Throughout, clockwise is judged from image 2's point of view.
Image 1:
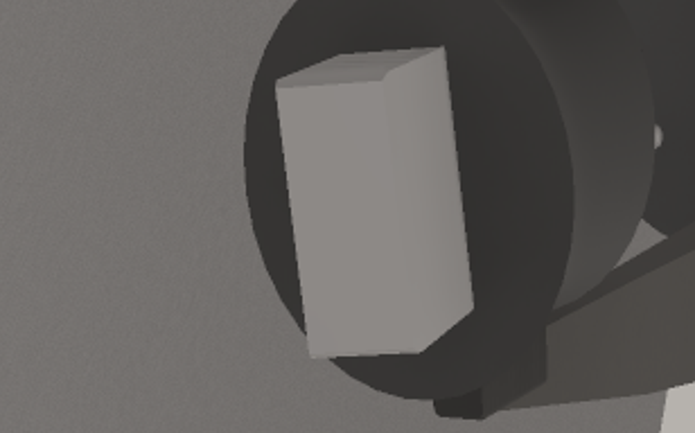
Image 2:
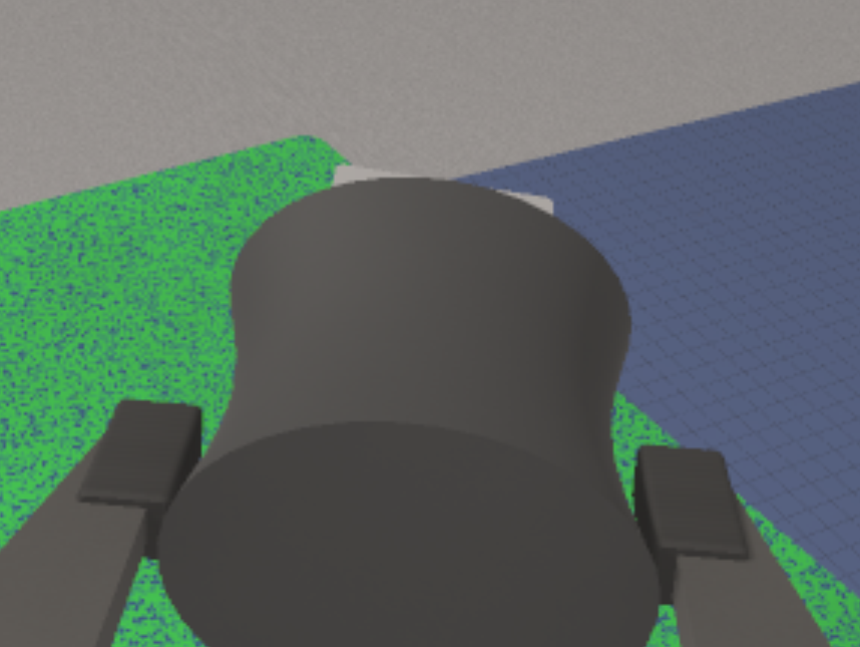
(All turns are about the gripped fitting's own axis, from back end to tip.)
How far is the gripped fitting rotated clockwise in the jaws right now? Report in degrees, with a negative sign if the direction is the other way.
5
